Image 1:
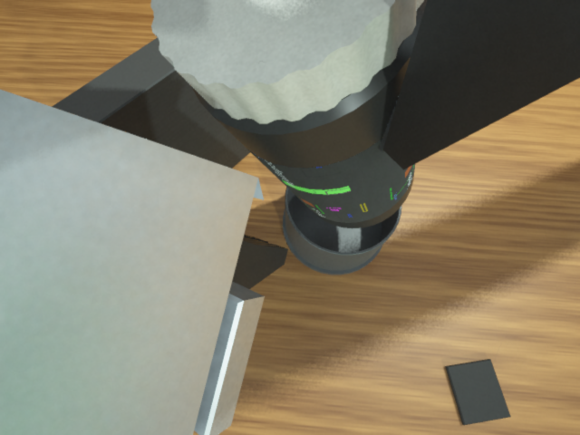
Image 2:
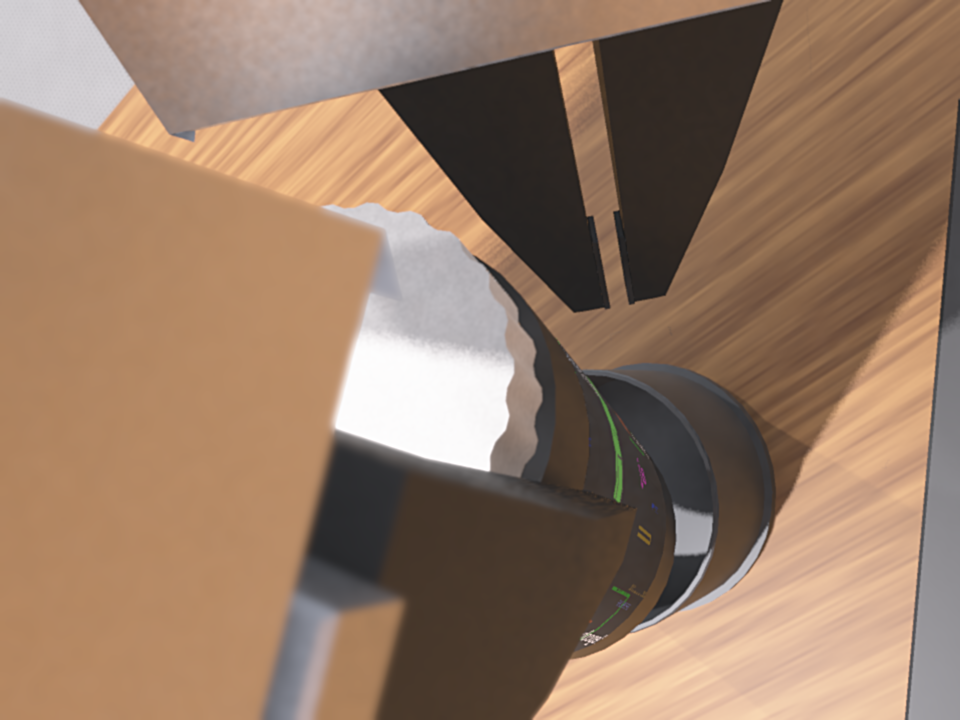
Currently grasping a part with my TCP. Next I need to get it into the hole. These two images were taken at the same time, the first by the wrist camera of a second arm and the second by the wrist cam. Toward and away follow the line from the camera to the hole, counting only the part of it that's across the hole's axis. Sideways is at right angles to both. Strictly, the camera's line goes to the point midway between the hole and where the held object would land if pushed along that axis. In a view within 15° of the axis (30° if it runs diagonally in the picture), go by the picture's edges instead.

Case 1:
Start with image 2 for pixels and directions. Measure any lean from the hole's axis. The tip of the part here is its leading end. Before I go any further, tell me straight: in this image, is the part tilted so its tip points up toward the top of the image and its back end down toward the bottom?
No
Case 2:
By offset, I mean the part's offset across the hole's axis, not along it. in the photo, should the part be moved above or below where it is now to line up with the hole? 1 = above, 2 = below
1
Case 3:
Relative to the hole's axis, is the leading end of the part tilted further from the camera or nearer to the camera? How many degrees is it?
16° further
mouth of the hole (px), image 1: [343, 198]
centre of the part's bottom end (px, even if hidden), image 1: [354, 175]
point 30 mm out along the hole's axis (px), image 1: [353, 171]
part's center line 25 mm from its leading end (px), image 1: [347, 155]
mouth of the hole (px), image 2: [589, 502]
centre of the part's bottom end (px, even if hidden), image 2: [554, 533]
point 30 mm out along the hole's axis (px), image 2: [531, 516]
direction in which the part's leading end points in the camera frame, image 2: [0.34, 0.32, 0.88]
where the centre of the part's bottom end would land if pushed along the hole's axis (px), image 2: [589, 523]
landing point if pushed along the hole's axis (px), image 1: [348, 191]
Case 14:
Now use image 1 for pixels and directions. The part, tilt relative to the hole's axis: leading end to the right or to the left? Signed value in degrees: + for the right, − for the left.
15
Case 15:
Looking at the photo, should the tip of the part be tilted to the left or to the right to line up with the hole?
To the left.
